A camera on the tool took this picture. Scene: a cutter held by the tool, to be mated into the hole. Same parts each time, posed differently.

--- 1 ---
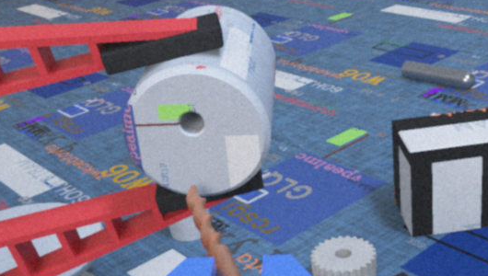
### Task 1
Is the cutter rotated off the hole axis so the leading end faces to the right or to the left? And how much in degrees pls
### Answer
left, 11.0°

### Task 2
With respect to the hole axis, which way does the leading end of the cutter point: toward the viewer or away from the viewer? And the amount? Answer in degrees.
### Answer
away, 17.2°

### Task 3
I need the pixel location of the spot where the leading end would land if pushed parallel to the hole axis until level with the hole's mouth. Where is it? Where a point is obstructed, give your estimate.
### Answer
(195,184)

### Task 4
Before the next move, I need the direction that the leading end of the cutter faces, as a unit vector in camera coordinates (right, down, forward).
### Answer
[-0.29, -0.27, 0.92]

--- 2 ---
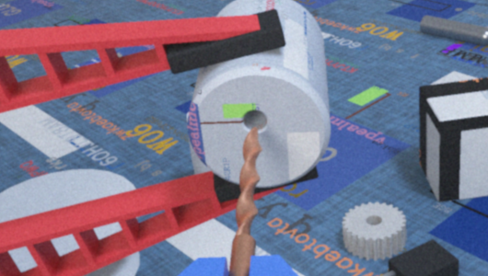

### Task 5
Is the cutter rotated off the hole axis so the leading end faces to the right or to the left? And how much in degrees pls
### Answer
0.0°

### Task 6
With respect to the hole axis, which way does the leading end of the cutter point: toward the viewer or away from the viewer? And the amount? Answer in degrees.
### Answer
0.0°

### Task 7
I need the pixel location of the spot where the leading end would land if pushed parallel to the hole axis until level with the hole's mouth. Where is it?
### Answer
(255,121)

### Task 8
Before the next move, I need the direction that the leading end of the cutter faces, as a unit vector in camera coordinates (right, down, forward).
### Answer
[-0.02, -0.57, 0.82]
